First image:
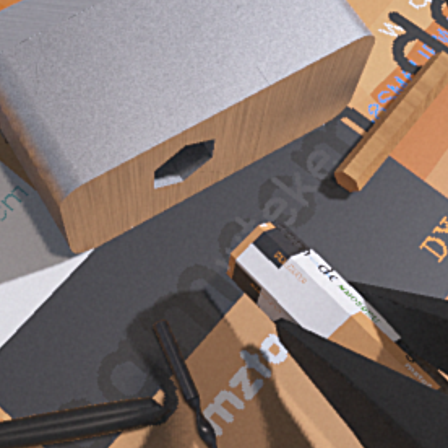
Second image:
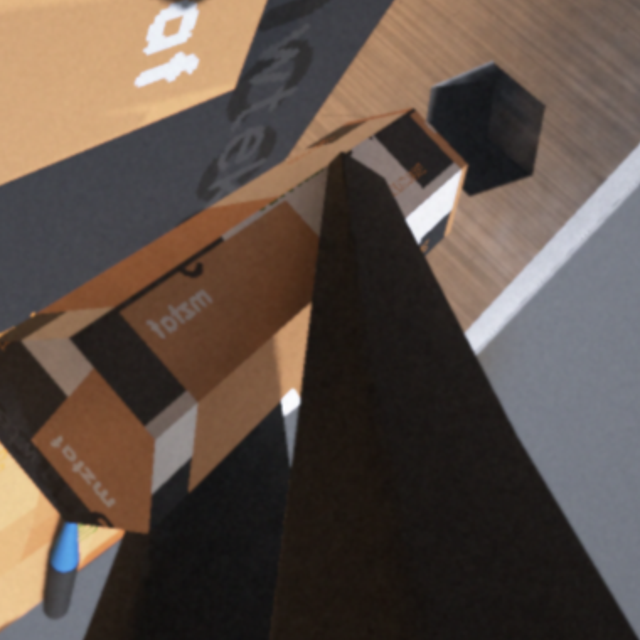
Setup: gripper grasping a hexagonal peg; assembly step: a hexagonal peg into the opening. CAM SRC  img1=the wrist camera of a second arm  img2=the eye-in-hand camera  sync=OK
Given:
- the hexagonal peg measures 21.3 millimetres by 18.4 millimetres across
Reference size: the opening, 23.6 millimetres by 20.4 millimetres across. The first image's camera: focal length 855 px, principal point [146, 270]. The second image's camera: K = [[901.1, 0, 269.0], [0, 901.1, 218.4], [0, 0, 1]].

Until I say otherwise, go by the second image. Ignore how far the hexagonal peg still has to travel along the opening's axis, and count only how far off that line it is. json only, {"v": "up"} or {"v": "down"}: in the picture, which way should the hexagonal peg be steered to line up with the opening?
{"v": "up"}
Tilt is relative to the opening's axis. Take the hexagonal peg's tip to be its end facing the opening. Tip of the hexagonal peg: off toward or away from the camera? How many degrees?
Toward, 2.8°
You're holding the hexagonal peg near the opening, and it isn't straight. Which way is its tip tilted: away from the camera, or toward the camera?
toward
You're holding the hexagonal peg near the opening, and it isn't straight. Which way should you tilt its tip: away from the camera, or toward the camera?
away
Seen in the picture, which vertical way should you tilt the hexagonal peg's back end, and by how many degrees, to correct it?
Up, 12.0°
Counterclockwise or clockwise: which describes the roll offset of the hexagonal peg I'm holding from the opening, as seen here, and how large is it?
Clockwise, 8.9°.
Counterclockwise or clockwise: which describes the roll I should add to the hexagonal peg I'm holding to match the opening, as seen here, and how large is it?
Counterclockwise, 8.9°.
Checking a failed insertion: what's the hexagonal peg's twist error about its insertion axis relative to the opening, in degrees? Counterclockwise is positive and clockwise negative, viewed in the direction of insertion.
-8.9°
